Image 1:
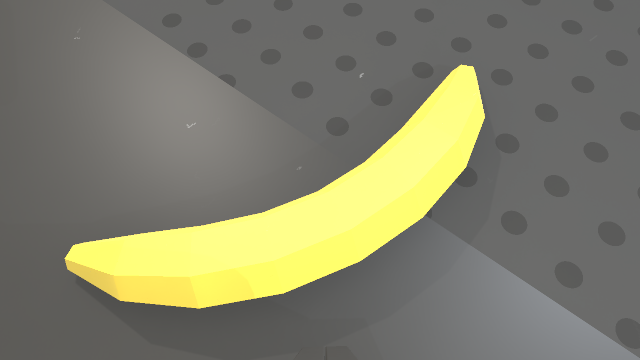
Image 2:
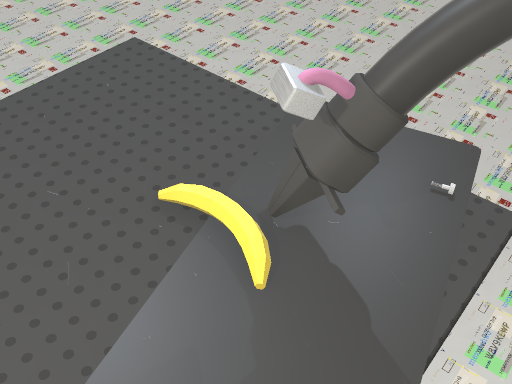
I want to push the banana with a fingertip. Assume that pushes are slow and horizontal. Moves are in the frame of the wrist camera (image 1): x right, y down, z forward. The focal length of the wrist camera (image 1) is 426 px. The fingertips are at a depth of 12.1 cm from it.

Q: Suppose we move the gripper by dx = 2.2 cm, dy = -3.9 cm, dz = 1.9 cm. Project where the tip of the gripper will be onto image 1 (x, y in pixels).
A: [391, 213]

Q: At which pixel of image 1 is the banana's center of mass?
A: [325, 205]

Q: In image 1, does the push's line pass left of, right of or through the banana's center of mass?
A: Right of it

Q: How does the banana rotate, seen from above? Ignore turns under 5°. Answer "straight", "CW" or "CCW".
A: CCW
